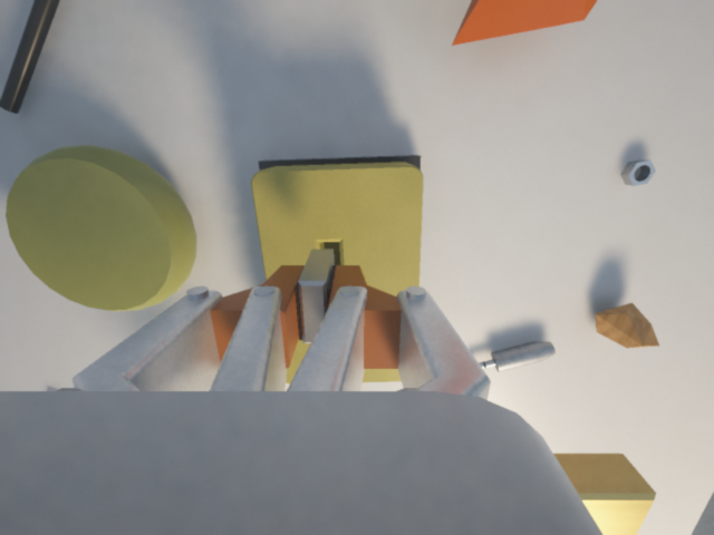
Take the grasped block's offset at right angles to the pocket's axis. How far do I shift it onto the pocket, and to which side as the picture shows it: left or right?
1.6 mm to the right
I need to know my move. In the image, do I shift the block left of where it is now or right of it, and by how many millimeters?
Right of it, 1.6 mm
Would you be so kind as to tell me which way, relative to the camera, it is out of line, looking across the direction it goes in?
Toward the camera
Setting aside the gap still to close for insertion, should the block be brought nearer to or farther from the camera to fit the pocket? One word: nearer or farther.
farther
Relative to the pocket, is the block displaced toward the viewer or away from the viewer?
Toward the viewer
